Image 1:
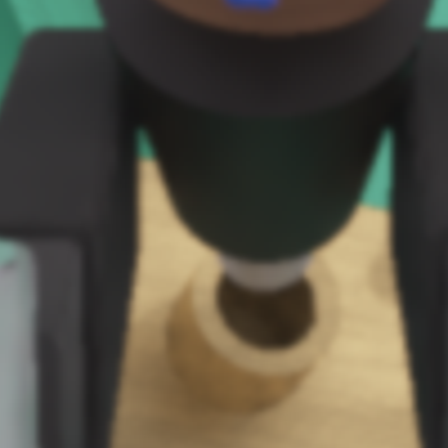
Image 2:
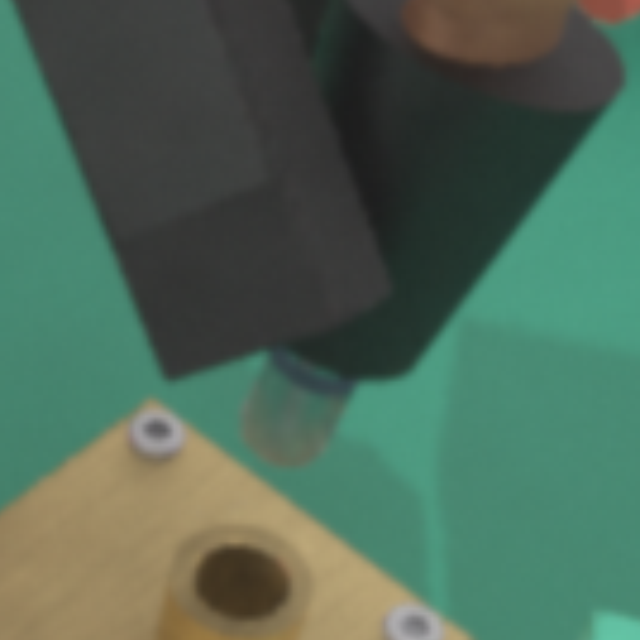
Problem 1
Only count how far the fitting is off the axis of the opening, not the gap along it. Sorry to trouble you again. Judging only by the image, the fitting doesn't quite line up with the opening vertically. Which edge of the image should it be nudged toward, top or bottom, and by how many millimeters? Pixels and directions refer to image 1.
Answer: Top, 2.1 mm
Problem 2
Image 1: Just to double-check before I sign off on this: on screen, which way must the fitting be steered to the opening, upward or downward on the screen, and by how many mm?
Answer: Upward, 2.1 mm
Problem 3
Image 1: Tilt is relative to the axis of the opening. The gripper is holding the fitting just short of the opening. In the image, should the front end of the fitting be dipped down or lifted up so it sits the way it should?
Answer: up
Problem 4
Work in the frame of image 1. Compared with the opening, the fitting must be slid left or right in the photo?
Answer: Right
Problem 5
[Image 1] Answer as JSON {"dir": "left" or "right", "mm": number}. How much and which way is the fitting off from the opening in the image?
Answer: {"dir": "left", "mm": 4.6}
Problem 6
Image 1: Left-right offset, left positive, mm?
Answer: 4.6 mm
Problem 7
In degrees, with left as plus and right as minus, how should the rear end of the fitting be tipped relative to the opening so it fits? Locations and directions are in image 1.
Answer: -15°
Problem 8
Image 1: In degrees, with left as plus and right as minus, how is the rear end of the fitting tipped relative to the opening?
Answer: +15°
